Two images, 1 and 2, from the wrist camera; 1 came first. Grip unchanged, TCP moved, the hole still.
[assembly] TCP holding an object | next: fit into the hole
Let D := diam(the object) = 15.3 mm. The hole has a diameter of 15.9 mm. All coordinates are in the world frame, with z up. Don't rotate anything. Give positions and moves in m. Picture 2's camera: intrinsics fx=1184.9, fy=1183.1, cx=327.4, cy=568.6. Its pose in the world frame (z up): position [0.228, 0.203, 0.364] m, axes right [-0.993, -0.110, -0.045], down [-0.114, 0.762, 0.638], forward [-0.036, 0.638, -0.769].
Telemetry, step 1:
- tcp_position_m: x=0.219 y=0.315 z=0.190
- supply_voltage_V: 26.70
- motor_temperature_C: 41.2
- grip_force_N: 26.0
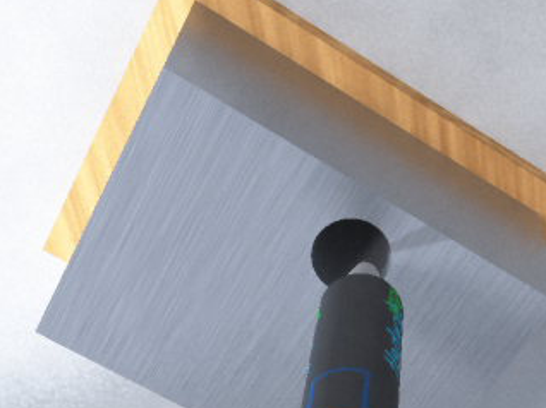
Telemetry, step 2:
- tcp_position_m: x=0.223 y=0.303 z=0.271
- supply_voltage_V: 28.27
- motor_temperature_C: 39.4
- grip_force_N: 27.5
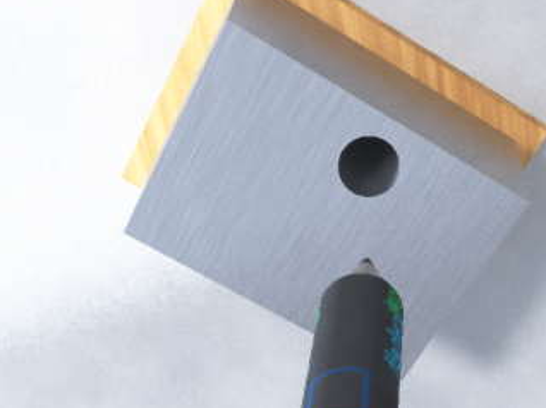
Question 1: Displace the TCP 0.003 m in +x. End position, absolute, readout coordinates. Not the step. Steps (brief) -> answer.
Now at x=0.223 y=0.303 z=0.271
Move by x=0.003 y=0.000 z=0.000
x: 0.223 + 0.003 = 0.226
y: 0.303 + 0.000 = 0.303
z: 0.271 + 0.000 = 0.271
=> x=0.226 y=0.303 z=0.271
